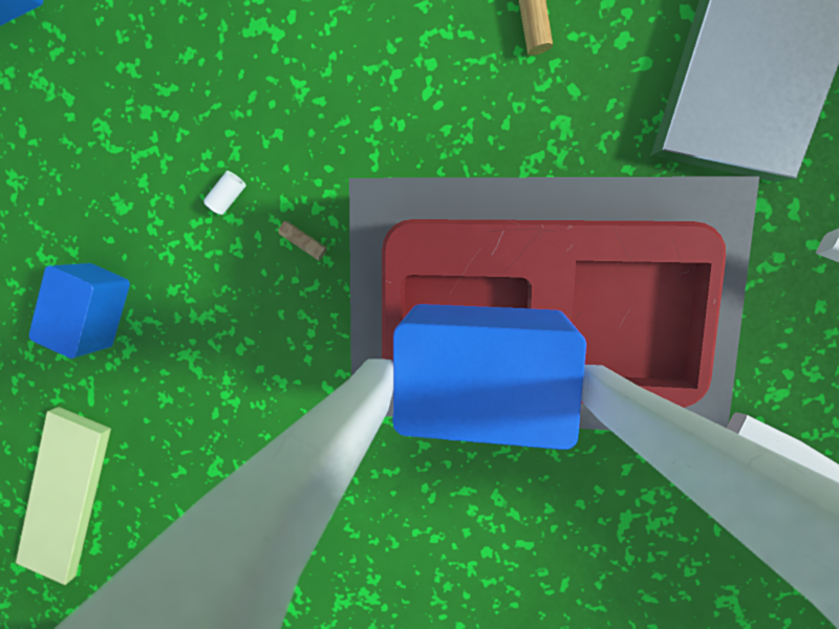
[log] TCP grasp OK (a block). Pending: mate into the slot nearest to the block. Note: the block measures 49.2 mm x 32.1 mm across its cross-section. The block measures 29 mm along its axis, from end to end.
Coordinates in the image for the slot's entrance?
(464, 319)
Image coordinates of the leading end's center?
(484, 354)
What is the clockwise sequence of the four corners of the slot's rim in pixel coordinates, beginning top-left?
(400, 274), (532, 277), (528, 363), (400, 357)
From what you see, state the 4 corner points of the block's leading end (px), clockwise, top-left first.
(410, 303), (567, 310), (559, 406), (409, 395)
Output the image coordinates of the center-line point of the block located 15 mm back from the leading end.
(484, 369)
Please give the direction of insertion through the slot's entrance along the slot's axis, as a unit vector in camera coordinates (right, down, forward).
[0.12, -0.15, 0.98]
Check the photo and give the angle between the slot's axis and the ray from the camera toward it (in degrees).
10
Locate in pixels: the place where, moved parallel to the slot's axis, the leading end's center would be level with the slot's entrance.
(482, 333)
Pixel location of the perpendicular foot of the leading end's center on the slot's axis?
(462, 336)
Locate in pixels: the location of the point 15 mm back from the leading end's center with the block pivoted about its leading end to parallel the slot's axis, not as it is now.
(486, 367)
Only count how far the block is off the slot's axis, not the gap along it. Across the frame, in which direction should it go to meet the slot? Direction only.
left
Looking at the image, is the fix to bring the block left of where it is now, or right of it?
The fix is to bring it left.
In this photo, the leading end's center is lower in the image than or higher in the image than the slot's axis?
Lower
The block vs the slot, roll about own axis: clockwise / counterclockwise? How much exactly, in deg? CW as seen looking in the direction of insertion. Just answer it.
0°
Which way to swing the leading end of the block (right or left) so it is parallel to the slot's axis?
Left
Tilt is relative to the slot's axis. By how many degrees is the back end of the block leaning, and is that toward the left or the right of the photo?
2°, toward the left.
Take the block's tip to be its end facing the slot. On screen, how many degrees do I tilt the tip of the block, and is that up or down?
2°, down
